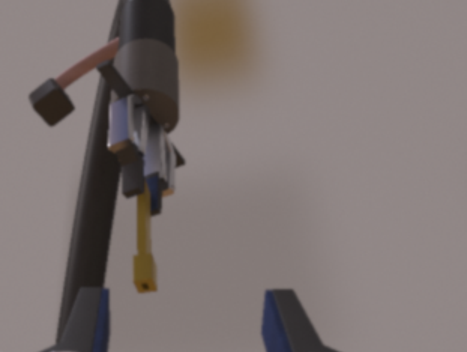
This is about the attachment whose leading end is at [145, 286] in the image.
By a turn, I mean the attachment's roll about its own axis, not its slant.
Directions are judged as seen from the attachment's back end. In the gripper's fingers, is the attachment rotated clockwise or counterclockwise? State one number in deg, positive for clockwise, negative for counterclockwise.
-18
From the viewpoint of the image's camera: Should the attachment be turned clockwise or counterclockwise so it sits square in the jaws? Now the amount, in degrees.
18° counterclockwise
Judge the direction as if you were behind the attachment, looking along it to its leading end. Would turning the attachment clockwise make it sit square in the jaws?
Yes
